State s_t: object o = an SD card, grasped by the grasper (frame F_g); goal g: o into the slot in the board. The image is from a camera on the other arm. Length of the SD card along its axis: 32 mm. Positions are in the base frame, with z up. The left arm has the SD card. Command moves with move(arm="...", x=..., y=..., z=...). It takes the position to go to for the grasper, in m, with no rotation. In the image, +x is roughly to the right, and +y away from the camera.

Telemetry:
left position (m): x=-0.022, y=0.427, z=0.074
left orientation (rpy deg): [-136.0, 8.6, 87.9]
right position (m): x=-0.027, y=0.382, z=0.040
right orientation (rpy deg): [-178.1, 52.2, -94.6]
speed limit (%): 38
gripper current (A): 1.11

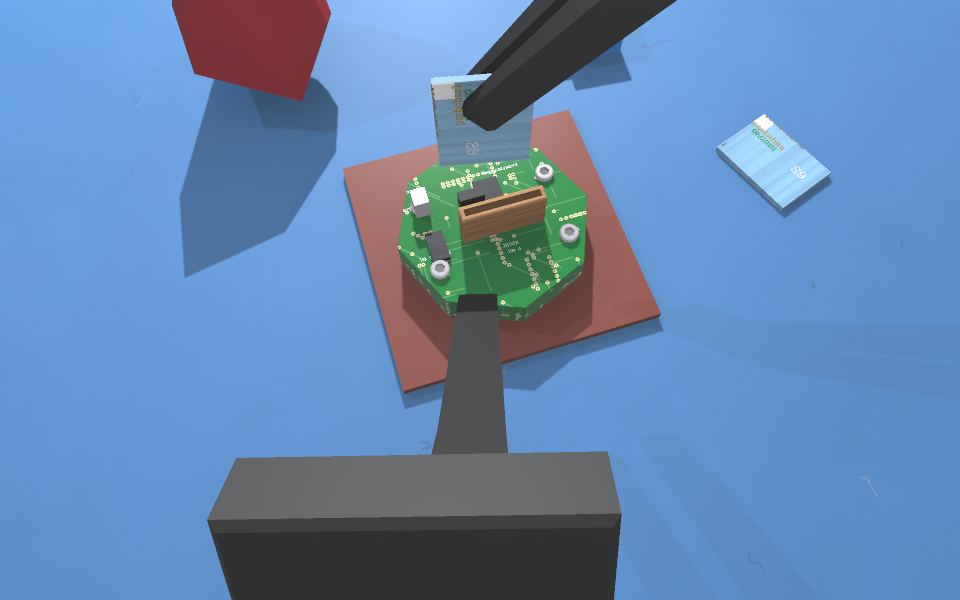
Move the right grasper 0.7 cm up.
move(arm="right", x=-0.027, y=0.382, z=0.047)

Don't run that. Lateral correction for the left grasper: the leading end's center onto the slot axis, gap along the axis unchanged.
move(arm="left", x=-0.016, y=0.428, z=0.074)

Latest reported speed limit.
38%
